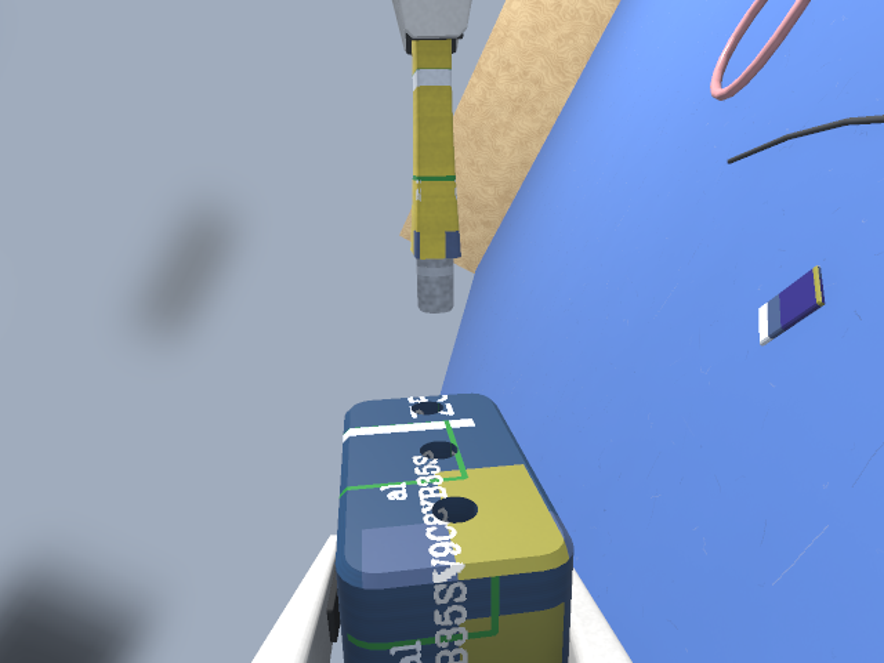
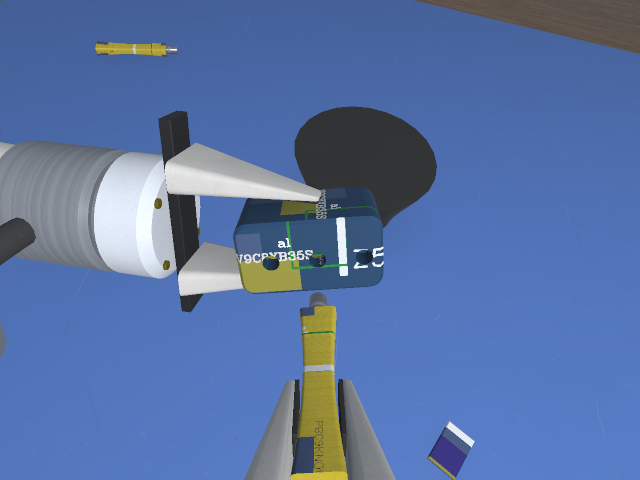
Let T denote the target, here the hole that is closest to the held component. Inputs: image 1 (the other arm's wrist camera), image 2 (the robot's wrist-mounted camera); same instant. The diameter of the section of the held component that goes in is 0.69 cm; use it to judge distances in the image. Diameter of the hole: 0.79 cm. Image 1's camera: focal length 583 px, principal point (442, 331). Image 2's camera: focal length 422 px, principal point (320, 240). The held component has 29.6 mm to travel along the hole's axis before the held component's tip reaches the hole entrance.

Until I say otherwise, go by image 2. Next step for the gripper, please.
It's lined up and straight, so guide it straight in.
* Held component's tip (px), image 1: (435, 309)
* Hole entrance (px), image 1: (438, 450)
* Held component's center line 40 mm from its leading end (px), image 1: (431, 82)
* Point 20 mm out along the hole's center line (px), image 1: (436, 357)
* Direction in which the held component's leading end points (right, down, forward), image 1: [0.02, 0.96, 0.28]
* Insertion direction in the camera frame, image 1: [0.02, 0.96, 0.28]
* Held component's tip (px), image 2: (318, 298)
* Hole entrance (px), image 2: (317, 260)
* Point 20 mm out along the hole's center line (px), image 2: (317, 284)
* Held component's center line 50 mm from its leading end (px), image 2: (318, 400)
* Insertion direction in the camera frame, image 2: [-0.01, -0.46, 0.89]
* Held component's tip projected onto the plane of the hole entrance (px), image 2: (317, 260)
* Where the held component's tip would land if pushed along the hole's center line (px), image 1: (439, 449)
